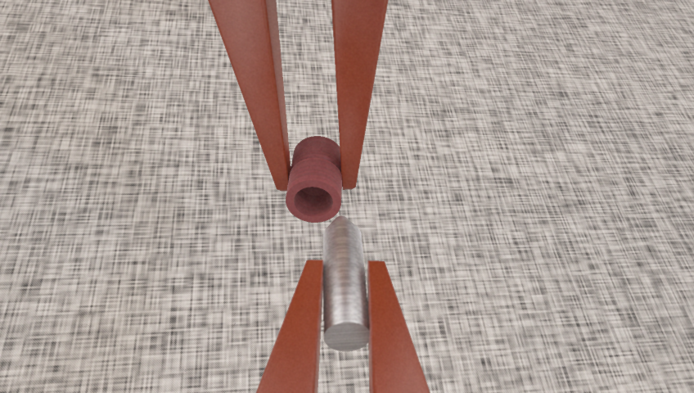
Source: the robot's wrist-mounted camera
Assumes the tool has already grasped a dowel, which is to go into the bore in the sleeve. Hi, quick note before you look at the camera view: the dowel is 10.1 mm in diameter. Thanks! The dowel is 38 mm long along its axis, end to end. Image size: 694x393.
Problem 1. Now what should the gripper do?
Swing the dowel's tail end 4 deg to the left and 2 deg away from the viewer, pivoting on its leading end. Shift the dowel 8.2 mm to the left and 3.0 mm away from the viewer. Then slide it straight in.
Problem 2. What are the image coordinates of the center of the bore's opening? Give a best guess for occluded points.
(313,202)
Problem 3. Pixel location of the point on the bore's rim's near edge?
(314,186)
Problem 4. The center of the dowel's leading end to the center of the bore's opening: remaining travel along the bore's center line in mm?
10.6 mm
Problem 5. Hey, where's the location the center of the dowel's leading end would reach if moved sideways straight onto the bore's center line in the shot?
(310,227)
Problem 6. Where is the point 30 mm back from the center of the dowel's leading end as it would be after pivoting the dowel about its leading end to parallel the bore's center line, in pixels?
(337,311)
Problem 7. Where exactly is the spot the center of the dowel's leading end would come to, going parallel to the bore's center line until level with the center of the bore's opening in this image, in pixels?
(342,196)
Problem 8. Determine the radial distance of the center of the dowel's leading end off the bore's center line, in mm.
8.7 mm
